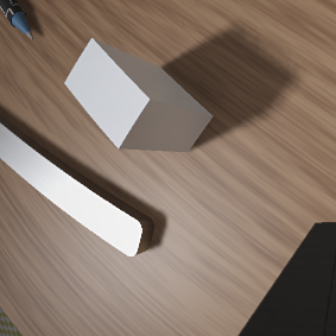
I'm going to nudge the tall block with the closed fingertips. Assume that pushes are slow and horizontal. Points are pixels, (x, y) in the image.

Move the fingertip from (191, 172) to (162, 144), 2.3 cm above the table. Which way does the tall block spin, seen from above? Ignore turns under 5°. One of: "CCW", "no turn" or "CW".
CW
